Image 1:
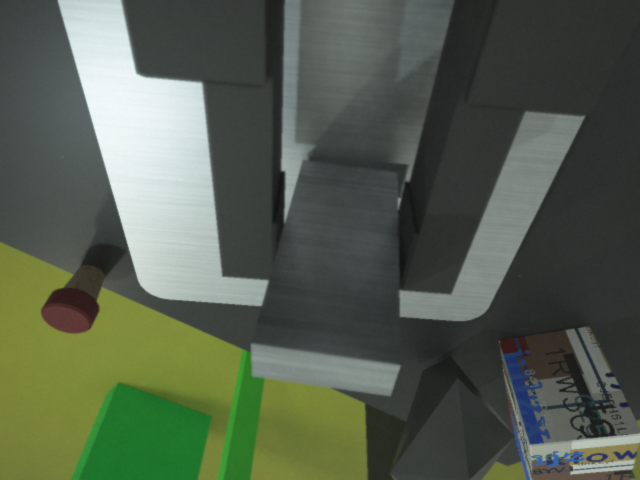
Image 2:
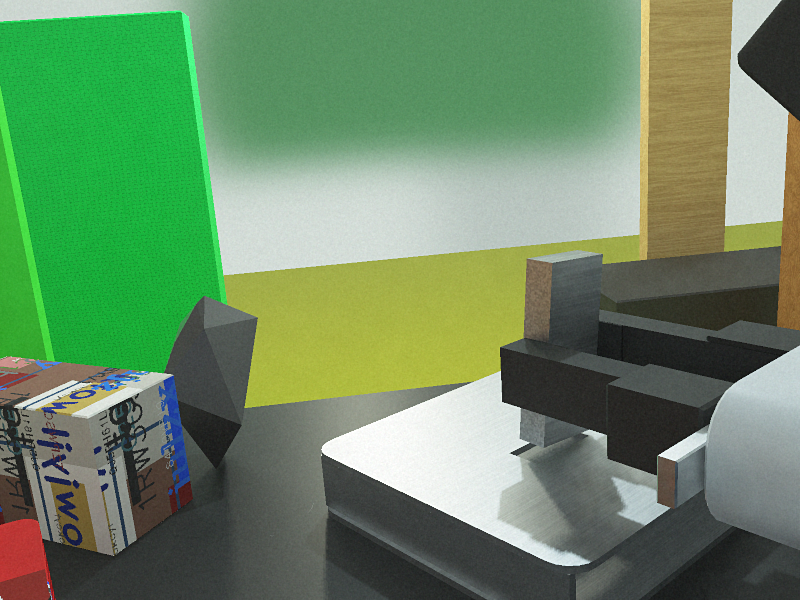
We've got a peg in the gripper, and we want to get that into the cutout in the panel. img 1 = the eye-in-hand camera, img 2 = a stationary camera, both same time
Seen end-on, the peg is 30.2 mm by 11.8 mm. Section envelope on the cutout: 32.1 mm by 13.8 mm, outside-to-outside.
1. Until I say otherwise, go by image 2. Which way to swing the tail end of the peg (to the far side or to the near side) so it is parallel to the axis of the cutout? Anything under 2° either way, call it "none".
Near side
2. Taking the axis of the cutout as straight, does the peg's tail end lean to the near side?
No
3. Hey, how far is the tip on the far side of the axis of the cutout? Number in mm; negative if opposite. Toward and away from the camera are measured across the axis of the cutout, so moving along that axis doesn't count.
1.9
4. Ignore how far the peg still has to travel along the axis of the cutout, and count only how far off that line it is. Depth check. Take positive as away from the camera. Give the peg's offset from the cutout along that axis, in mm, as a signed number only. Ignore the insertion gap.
+1.9
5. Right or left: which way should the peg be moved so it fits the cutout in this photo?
left
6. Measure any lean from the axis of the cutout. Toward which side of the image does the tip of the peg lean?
Left
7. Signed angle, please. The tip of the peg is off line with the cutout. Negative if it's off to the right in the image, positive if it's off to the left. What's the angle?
4°
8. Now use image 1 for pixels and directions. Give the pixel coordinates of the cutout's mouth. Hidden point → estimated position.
(356, 177)
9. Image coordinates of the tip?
(347, 181)
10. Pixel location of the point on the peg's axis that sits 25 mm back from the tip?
(341, 231)
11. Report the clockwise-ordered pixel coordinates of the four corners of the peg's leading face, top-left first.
(302, 159), (397, 172), (391, 202), (300, 190)
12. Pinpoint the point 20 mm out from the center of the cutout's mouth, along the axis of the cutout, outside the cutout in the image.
(358, 216)
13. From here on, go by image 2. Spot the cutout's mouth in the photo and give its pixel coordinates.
(549, 444)
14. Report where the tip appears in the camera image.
(556, 433)
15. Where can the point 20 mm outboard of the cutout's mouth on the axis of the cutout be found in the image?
(548, 396)
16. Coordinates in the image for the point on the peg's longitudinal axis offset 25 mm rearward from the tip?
(559, 372)
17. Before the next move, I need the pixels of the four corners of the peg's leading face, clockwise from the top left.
(519, 438), (568, 420), (592, 428), (543, 448)
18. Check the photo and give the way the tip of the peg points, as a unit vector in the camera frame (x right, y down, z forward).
[0.00, 0.97, 0.24]
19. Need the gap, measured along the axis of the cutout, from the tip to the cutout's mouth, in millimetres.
3.7
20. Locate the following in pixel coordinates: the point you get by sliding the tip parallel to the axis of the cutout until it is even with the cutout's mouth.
(556, 442)
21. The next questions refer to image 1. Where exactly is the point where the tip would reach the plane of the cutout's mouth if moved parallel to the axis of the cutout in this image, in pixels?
(347, 174)
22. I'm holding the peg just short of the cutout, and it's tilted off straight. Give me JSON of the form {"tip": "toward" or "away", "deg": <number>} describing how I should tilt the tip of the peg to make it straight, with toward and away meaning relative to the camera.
{"tip": "toward", "deg": 2}
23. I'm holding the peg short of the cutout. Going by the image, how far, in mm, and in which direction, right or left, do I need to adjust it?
3.0 mm, right
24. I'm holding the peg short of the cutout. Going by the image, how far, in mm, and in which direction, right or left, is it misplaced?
3.0 mm, left
